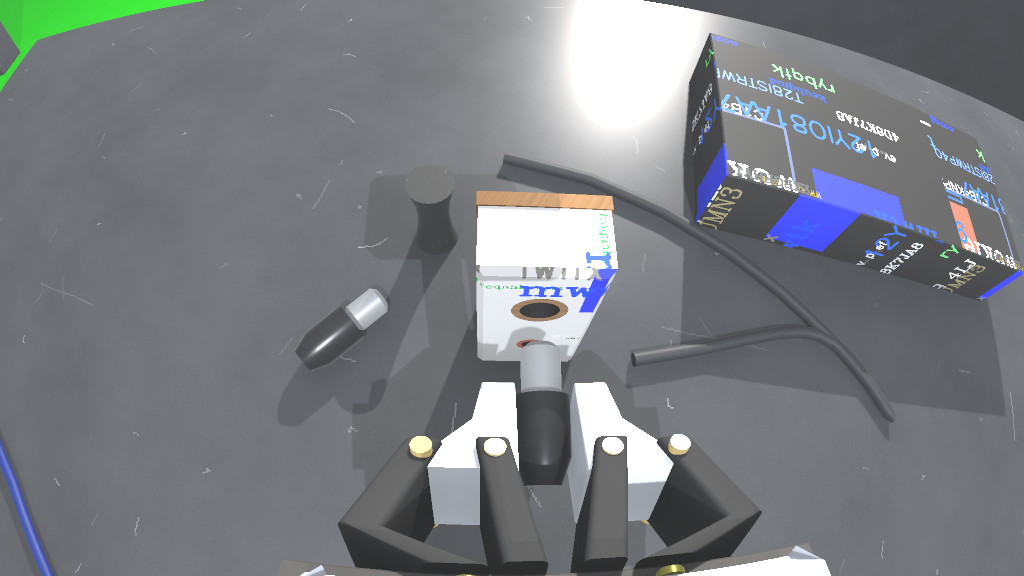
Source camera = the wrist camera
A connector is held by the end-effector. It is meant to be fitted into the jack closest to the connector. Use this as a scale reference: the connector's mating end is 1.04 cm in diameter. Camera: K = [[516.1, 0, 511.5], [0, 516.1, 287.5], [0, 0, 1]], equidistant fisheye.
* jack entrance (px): (539, 310)
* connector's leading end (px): (540, 345)
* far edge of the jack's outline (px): (539, 318)
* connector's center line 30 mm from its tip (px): (542, 460)
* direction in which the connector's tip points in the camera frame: [0.00, -0.90, 0.43]
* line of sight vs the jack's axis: 67 deg
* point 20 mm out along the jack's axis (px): (541, 382)
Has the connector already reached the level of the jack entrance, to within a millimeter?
no
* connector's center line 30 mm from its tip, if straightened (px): (542, 460)
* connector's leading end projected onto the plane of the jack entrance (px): (539, 310)
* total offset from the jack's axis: 0 mm
